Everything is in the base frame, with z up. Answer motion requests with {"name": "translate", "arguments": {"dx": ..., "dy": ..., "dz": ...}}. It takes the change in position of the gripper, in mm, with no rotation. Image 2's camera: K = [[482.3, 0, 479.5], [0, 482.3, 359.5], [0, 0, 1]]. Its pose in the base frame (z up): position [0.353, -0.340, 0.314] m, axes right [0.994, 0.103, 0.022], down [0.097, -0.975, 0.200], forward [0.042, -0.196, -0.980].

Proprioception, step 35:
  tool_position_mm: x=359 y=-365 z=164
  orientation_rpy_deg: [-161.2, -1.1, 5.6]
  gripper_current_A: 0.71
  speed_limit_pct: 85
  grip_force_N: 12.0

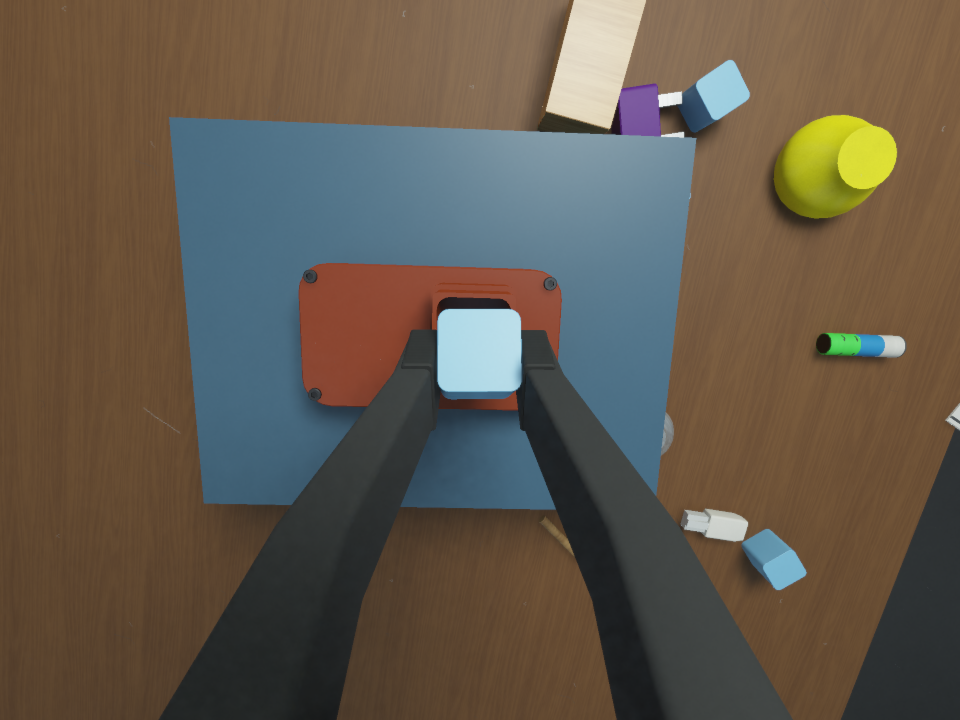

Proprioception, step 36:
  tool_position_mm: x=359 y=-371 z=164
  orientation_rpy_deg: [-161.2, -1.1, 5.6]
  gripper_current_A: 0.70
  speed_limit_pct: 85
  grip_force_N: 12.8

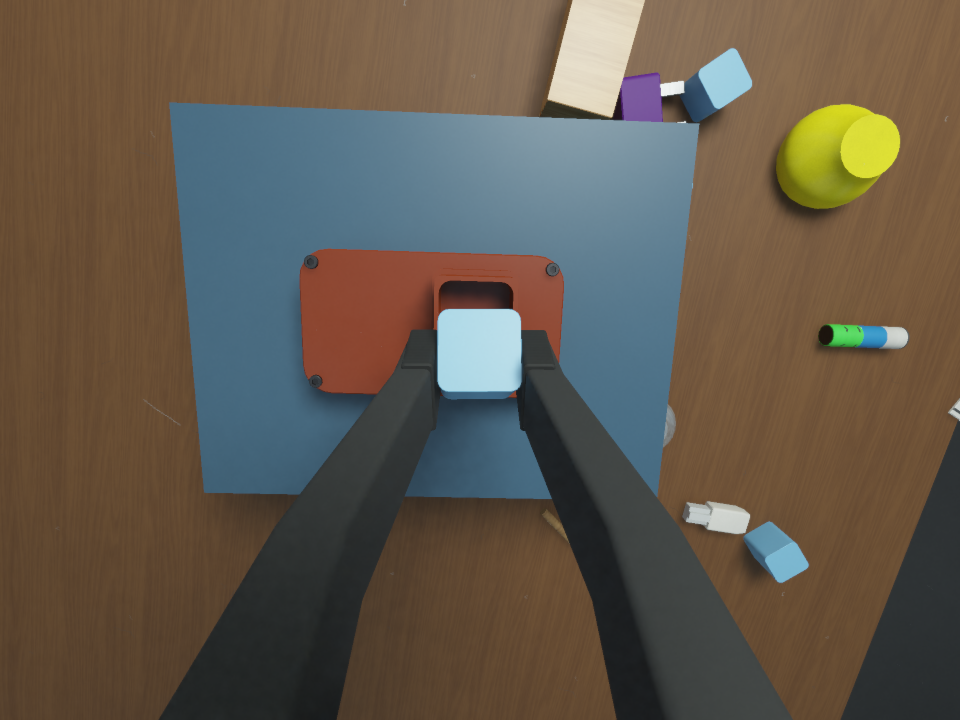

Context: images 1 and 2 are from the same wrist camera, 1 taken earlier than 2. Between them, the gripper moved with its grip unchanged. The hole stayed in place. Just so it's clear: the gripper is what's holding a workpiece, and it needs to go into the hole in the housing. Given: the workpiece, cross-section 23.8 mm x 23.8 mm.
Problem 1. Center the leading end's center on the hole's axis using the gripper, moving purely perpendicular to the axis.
{"name": "translate", "arguments": {"dx": -2, "dy": 14, "dz": 0}}
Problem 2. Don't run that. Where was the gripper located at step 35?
x=359 y=-365 z=164
